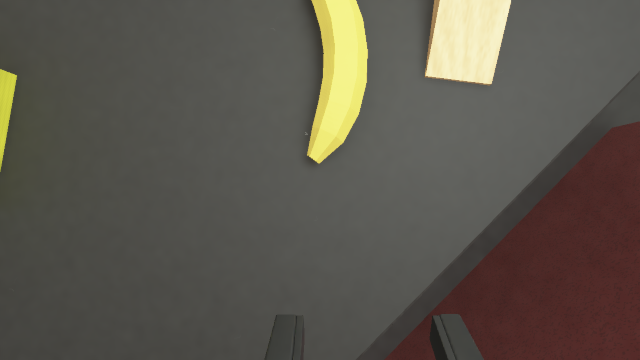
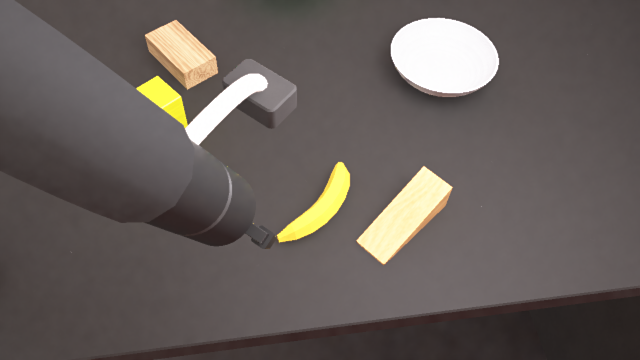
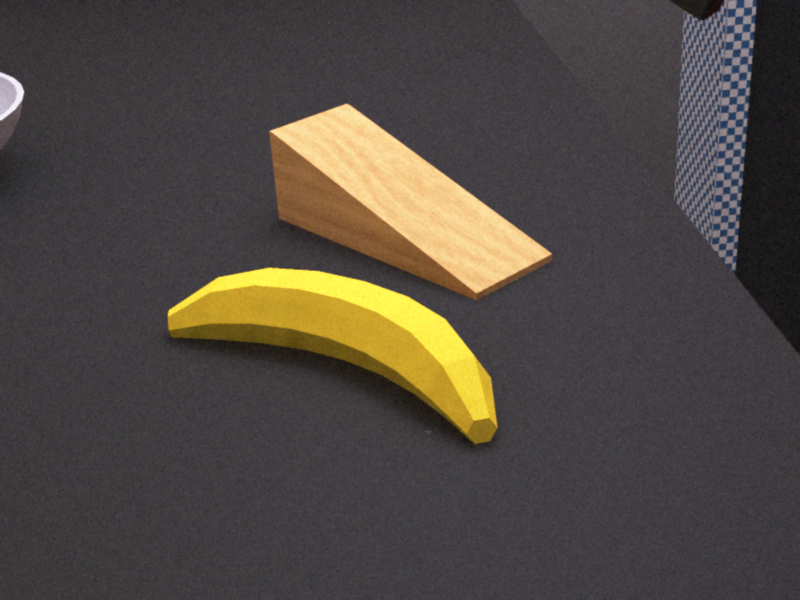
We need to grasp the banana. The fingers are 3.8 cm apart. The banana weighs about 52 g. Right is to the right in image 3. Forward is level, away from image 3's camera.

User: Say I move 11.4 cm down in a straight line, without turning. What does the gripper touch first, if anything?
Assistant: Nothing
